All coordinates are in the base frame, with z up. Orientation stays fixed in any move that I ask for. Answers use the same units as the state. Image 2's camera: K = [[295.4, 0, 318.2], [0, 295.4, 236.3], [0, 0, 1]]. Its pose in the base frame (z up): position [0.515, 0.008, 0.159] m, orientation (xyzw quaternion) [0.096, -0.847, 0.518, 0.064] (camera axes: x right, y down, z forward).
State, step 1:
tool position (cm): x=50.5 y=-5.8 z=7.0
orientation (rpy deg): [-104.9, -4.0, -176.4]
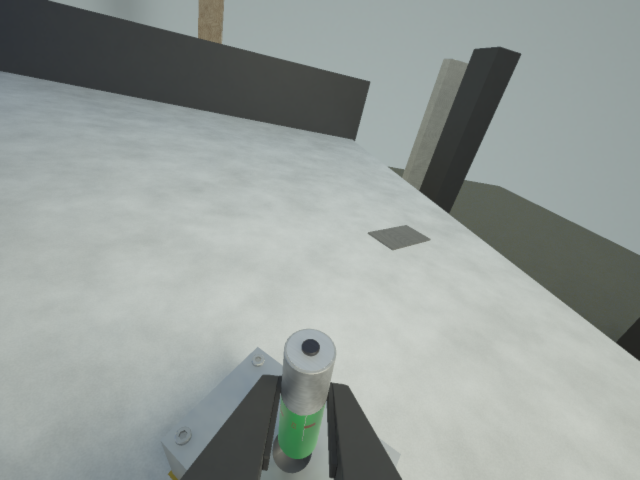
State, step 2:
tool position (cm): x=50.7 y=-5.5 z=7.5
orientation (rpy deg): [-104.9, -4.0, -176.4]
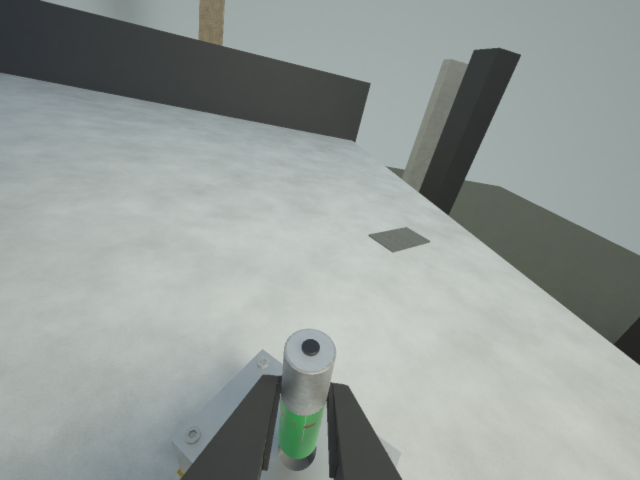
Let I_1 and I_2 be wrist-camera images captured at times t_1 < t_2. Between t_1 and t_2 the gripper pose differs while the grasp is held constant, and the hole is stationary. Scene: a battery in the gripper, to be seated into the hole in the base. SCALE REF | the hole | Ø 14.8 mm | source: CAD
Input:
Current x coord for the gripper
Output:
50.7

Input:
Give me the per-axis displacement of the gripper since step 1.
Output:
x=0.2 y=0.3 z=0.5
